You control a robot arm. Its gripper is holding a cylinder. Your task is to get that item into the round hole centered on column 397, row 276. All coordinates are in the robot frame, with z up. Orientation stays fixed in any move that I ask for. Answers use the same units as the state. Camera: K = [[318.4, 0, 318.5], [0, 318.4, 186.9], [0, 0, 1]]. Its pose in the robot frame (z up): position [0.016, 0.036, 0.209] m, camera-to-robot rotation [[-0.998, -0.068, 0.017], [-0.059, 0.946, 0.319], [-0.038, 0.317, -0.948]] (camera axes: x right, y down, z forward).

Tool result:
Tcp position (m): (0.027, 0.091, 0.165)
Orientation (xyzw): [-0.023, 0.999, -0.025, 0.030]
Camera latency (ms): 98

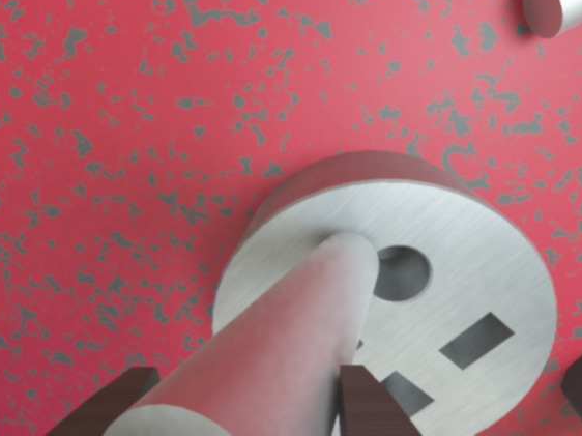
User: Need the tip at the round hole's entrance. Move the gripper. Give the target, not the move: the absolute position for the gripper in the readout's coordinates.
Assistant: (0.003, 0.099, 0.160)
